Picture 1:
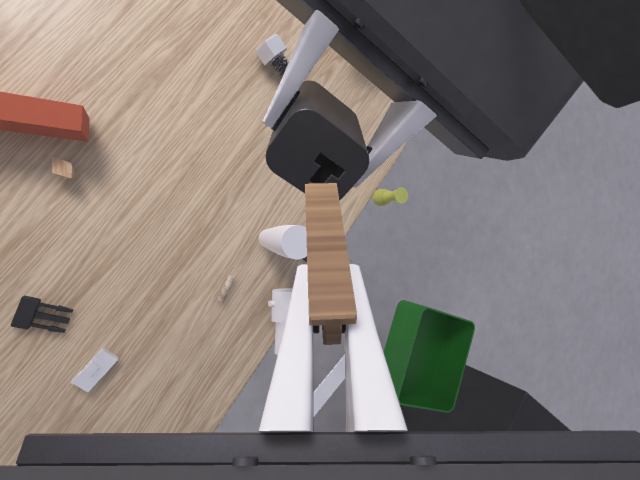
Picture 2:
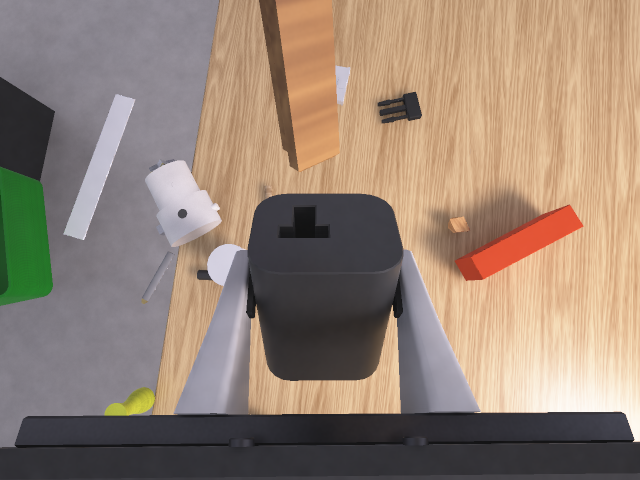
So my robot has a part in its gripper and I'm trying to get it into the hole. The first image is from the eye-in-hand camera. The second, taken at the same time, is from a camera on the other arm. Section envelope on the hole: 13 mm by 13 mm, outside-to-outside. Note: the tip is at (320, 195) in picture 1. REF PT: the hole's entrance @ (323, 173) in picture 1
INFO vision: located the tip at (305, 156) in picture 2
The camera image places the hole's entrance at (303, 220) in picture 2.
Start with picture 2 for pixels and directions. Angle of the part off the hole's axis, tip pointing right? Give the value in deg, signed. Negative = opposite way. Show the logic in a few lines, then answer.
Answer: Tip at (305, 156)
20 mm back along its center line: (294, 68)
If it were straight, that would be at (303, 69)
The difference has a component of 8.6 px left
At about 4.9 px/mm, that's 8.6 / 4.9 = 1.8 mm
Its tail end leans asin(1.8 / 20) = 5° that way, so its tip points right
Answer: 5

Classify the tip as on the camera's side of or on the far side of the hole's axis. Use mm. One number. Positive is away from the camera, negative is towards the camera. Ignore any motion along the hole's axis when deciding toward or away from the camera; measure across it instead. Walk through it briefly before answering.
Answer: Picture 2: tip at (305, 156), hole at (303, 220)
Picture 1: tip at (320, 195), hole at (323, 173)
Let g be the gap along the axis, d the offset away from picture 2's camera, and s the offset to the right in picture 2
s ≈ 0.7 mm
In picture 2 it looks 15.4 mm out along the axis: 0.77 g + 0.64 d = 15.4
In picture 1 it looks -1.4 mm across the axis (right is positive): -0.6 d - 0.8 s = -1.4
Solving: g = 18.8 mm, d = 1.4 mm
Answer: 1.4

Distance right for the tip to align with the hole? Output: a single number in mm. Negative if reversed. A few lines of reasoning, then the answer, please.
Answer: Tip at (305, 156), hole at (303, 220)
Gap along the axis ≈ 18.9 mm
Pushed straight in, it lands at (306, 217)
Its miss has a component of 2.5 px right
Scale that way ≈ 3.66 px/mm
Offset = 2.5 / 3.66 = 0.7 mm
Answer: -0.7

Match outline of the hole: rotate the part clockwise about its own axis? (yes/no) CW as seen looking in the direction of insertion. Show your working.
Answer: Across its tip, its midline runs from (286, 164) to (322, 148)
Matched to the hole, that would run from (283, 157) to (326, 154)
So it's rolled about 37° counterclockwise
Answer: Yes

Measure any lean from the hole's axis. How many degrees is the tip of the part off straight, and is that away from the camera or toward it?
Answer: 3°, toward the camera

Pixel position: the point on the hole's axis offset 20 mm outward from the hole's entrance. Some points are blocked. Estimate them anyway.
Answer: (302, 155)

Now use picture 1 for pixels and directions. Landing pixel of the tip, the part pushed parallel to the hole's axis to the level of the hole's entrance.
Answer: (320, 175)
